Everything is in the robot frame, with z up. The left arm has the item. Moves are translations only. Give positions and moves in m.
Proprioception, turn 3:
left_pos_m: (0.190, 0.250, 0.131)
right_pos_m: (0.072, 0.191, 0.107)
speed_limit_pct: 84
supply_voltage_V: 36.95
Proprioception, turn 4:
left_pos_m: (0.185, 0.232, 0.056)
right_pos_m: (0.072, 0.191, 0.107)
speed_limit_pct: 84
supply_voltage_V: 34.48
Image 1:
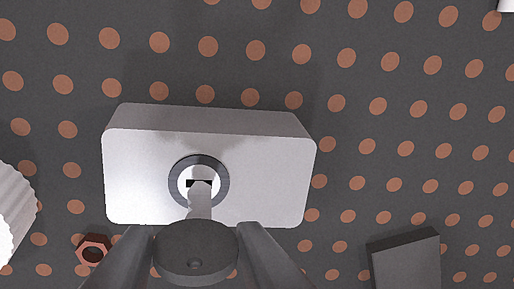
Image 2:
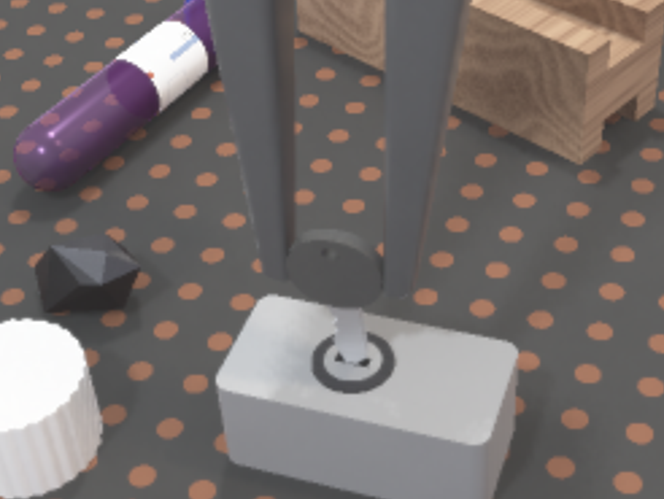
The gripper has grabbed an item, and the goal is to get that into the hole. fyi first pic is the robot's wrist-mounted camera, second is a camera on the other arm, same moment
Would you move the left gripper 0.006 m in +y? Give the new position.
(0.185, 0.238, 0.056)
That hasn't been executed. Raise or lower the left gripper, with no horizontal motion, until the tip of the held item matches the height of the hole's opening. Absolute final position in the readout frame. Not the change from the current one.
(0.185, 0.232, 0.056)
